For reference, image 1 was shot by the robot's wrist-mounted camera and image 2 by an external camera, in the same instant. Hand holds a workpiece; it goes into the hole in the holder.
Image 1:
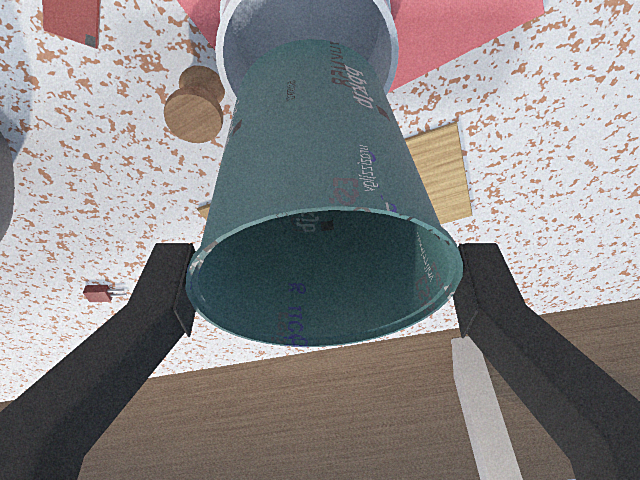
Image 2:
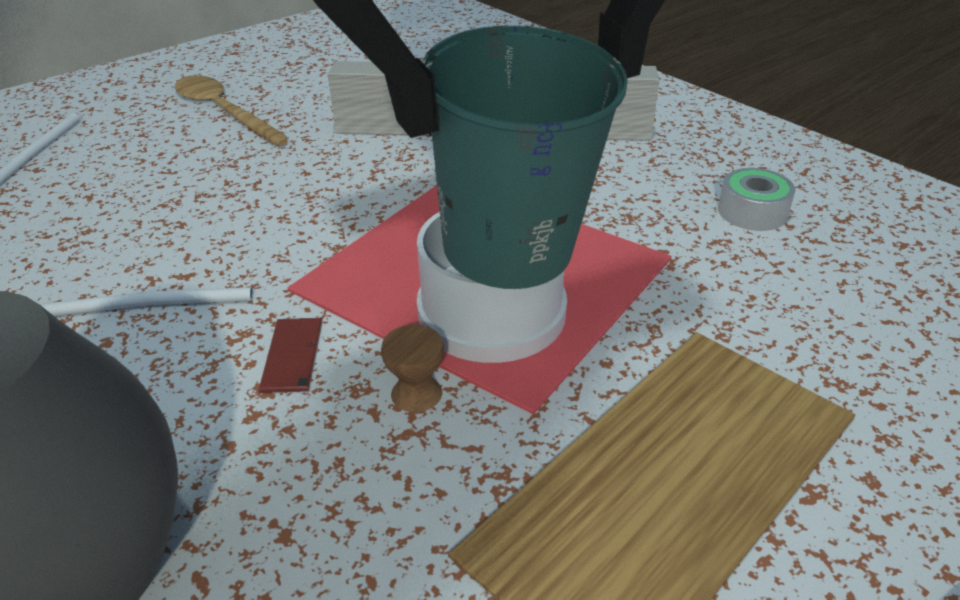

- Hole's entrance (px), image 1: (308, 64)
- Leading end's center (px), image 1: (310, 109)
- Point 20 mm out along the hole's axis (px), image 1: (309, 96)
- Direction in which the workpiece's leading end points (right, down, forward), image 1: [-0.06, -0.81, 0.59]
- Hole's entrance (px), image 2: (491, 238)
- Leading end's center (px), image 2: (507, 245)
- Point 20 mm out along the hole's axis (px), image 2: (491, 194)
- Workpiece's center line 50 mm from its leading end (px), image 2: (518, 127)
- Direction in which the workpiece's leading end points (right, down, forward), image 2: [-0.05, 0.72, 0.69]
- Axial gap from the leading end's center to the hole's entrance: 4.9 mm
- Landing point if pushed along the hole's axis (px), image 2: (507, 255)
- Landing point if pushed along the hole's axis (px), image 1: (310, 101)

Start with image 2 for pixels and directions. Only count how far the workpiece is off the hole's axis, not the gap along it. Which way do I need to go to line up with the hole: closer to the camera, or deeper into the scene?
Deeper into the scene.

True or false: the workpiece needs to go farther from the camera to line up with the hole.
True

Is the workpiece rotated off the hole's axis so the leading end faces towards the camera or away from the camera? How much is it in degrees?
Away, 4.8°

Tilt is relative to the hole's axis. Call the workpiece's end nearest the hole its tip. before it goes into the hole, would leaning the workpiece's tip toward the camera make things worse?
no

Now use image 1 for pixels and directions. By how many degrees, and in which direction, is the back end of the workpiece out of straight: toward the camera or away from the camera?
6.0°, away from the camera
